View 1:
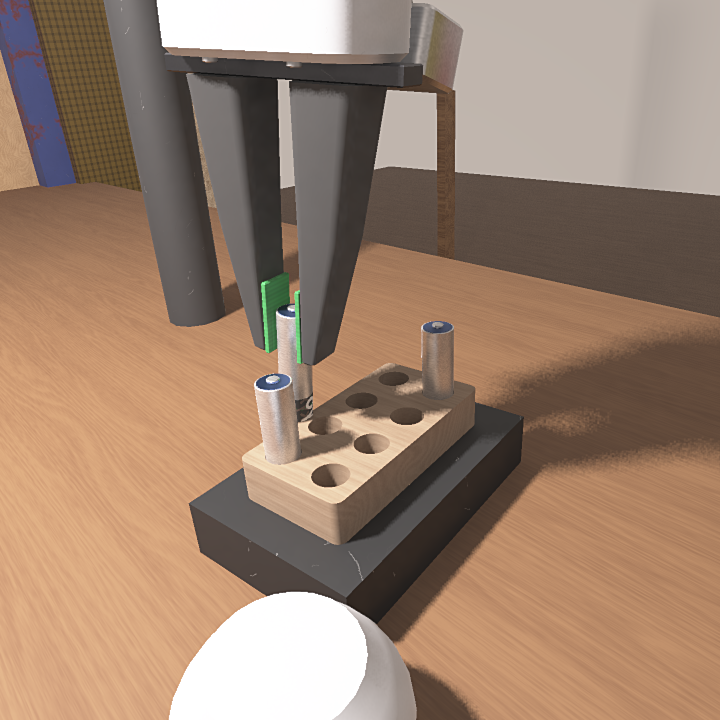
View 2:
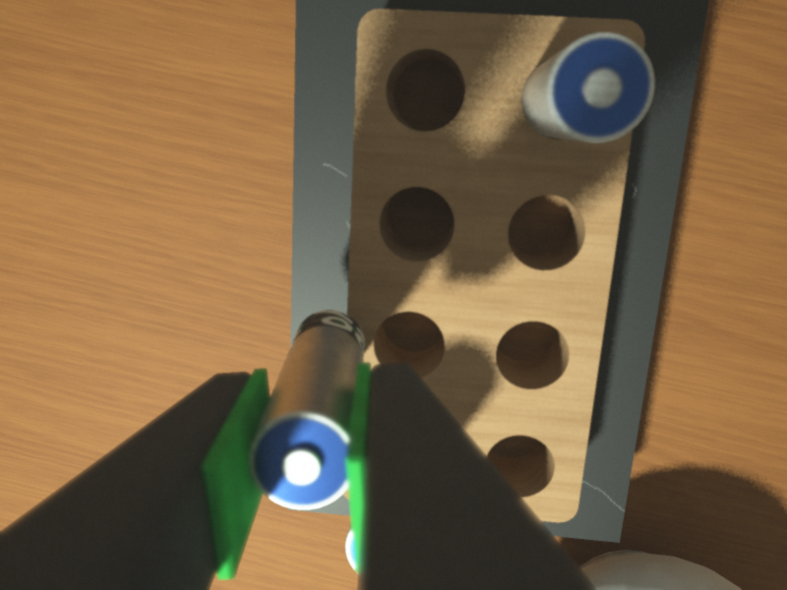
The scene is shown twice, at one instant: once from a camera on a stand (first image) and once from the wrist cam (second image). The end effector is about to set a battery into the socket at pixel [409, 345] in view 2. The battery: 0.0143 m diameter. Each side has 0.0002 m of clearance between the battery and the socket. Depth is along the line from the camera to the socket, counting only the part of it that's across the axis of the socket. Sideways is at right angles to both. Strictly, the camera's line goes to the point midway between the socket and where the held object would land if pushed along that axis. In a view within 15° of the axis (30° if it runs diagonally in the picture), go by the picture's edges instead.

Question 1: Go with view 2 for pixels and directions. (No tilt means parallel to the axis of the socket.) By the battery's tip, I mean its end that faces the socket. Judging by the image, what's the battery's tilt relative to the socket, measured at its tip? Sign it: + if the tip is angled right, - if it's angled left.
-6°

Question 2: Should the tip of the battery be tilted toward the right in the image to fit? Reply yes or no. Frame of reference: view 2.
yes

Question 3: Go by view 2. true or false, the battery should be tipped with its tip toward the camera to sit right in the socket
true

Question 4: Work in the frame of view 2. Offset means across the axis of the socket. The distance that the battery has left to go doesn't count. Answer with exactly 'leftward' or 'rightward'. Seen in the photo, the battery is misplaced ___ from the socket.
leftward

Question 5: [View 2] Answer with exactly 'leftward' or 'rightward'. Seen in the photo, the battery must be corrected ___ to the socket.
rightward
